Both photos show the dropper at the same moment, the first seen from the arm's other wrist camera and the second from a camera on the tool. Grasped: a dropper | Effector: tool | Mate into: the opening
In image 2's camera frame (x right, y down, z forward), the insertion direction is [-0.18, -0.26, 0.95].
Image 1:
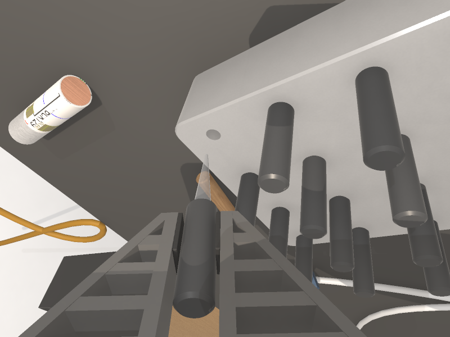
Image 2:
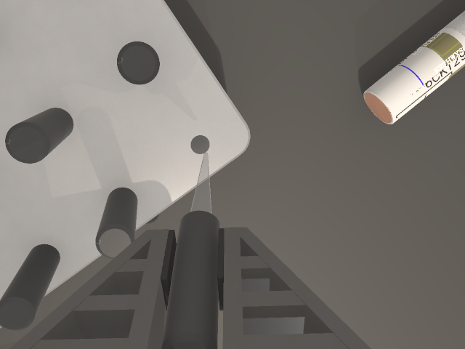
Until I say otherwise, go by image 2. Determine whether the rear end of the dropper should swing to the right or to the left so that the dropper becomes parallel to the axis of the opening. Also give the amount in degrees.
right, 10°
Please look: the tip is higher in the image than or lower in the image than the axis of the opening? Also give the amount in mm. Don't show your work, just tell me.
lower, 0.6 mm
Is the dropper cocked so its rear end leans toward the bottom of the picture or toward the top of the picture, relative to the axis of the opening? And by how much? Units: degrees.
down, 19°
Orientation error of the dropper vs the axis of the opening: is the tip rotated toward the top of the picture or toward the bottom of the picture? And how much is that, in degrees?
up, 19°
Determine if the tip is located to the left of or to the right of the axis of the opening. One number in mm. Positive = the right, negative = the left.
0.4
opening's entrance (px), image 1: (213, 134)
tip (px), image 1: (206, 155)
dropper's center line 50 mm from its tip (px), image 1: (199, 245)
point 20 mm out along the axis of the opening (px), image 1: (203, 170)
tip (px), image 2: (205, 153)
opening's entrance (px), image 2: (200, 144)
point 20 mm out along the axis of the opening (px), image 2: (208, 157)
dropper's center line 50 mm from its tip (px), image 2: (196, 272)
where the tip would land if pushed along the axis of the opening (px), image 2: (201, 146)
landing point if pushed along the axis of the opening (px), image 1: (212, 133)
